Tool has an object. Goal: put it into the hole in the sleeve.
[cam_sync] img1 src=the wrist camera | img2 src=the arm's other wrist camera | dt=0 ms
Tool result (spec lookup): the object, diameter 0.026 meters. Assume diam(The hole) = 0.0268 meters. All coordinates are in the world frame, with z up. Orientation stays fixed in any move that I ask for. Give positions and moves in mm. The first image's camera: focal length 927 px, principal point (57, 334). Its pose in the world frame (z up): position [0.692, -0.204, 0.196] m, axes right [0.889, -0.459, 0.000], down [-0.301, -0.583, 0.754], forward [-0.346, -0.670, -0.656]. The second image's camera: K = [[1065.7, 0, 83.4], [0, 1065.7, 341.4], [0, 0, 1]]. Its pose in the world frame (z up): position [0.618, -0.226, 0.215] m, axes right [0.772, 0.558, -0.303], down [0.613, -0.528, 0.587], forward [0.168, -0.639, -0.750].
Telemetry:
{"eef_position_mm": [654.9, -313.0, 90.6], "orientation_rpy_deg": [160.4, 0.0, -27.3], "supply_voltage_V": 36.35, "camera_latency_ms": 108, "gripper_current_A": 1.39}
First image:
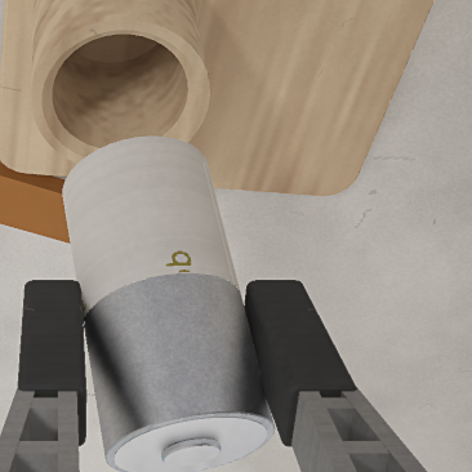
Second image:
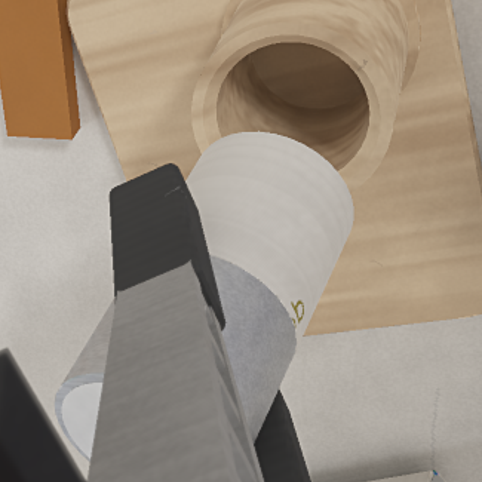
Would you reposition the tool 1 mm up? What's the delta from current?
[0.0, 0.0, 1.0]
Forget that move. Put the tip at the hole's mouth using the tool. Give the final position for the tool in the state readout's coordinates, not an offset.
[653.2, -313.3, 64.7]
